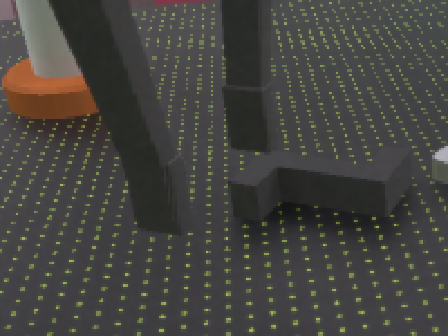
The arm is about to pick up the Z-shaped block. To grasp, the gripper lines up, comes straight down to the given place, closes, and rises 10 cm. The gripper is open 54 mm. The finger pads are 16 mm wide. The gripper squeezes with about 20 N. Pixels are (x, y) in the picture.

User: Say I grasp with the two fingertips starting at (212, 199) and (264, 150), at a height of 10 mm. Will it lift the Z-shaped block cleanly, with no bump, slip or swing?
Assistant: No
